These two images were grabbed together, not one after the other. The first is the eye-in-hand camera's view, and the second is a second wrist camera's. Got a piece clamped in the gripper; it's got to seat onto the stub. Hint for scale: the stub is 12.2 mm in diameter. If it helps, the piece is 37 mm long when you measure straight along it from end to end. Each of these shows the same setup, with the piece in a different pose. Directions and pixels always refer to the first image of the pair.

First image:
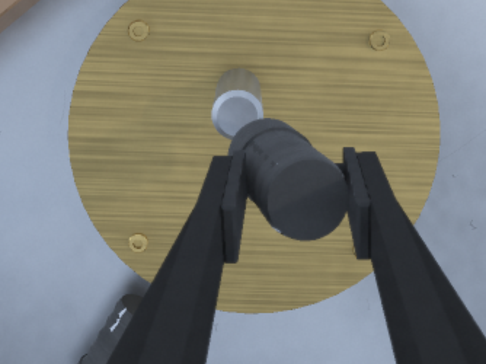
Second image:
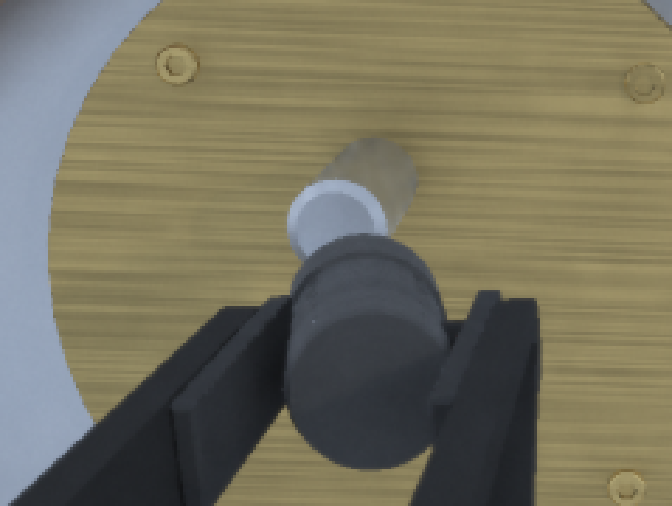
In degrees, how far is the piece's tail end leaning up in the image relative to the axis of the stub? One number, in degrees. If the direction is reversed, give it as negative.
4
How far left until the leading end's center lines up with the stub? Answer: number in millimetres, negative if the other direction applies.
6.2
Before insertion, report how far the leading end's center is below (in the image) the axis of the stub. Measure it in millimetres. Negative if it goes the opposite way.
4.3
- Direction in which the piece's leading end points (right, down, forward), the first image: [-0.19, -0.19, 0.96]

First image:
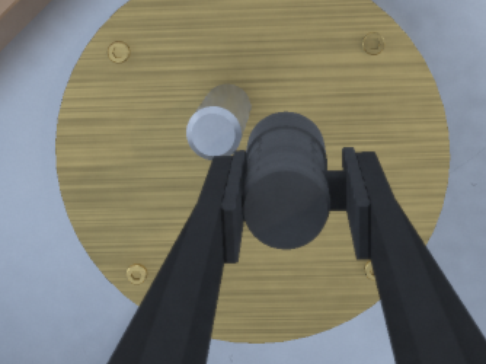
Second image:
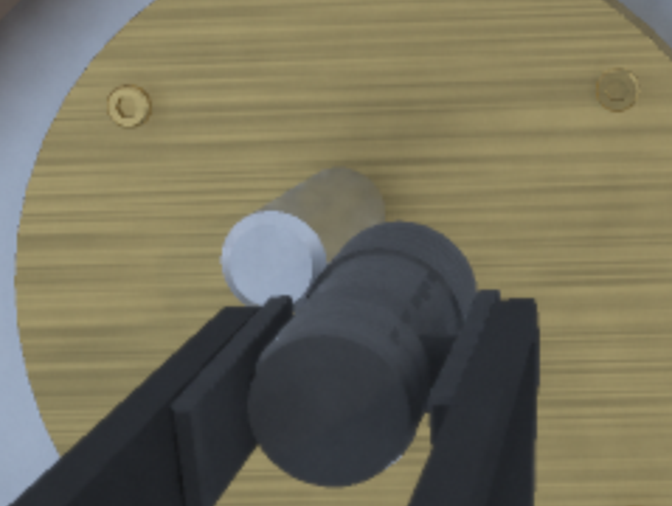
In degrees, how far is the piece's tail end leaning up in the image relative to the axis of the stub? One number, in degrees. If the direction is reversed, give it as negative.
-3
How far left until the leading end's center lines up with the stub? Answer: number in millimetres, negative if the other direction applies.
16.0
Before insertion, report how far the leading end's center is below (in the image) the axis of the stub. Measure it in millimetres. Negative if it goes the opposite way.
1.8
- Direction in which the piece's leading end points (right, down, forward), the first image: [0.03, -0.28, 0.96]

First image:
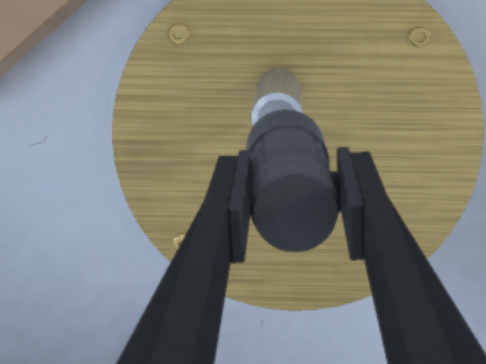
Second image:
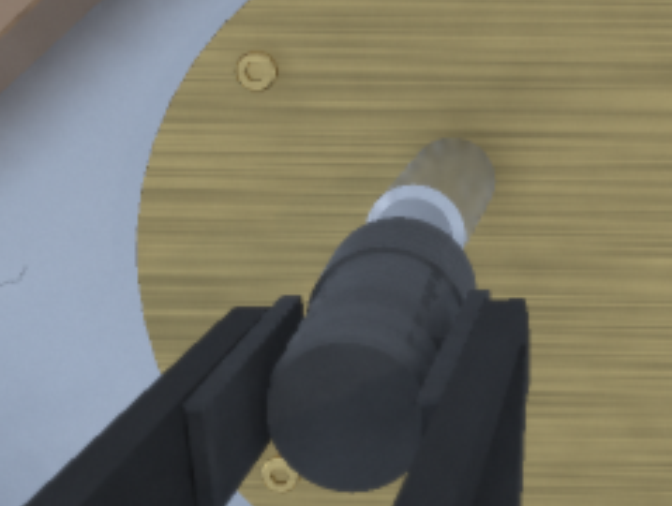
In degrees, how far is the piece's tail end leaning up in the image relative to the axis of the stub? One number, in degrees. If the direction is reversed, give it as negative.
-2
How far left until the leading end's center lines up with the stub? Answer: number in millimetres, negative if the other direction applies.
1.9
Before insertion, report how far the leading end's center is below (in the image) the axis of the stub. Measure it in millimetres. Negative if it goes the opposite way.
1.1
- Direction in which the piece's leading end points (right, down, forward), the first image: [-0.02, -0.31, 0.95]

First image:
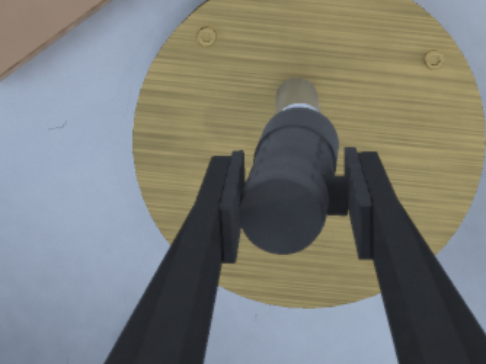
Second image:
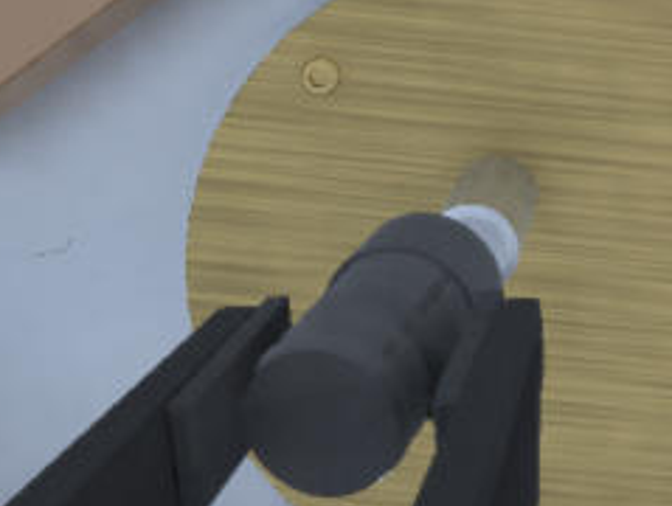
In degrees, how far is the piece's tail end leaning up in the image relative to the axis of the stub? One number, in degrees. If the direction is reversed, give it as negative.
-3
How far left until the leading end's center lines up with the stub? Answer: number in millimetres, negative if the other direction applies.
-0.8
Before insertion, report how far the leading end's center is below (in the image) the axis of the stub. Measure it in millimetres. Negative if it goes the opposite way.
-4.5
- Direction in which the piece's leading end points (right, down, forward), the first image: [0.13, -0.34, 0.93]

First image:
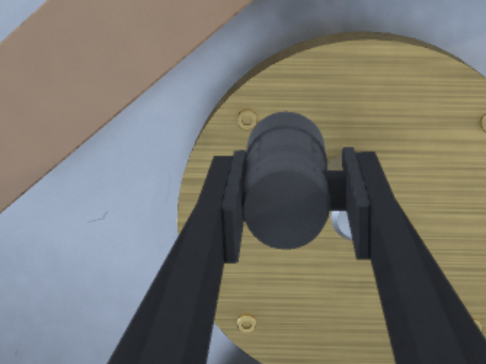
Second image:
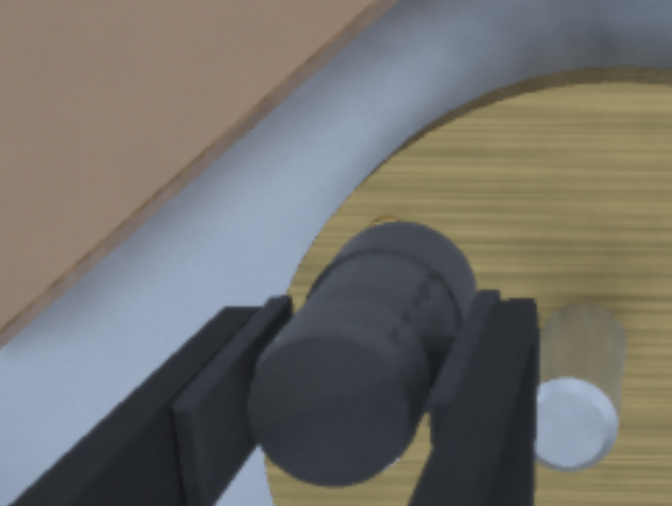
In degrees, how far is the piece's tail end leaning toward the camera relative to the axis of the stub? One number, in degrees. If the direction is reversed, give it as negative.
0
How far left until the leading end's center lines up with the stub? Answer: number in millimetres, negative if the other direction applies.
-13.7
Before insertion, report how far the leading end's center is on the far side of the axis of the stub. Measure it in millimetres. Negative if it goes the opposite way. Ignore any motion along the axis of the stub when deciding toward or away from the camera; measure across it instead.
-22.7
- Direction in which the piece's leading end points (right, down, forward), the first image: [0.03, -0.28, 0.96]

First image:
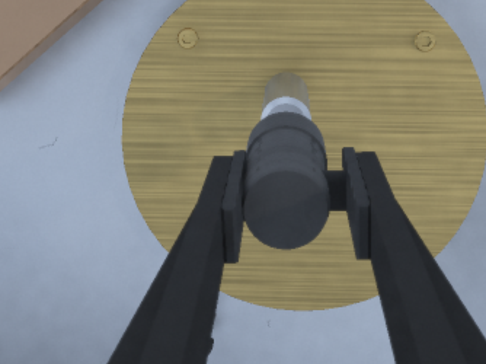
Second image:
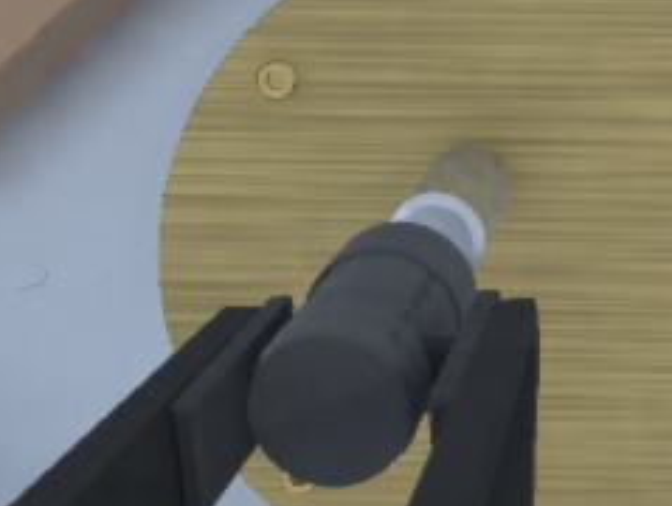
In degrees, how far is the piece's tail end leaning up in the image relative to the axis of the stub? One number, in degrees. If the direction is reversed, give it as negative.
0
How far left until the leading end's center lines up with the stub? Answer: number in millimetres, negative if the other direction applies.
0.0
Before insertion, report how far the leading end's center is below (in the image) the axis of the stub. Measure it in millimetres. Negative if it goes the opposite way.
0.0
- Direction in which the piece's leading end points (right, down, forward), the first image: [0.03, -0.28, 0.96]
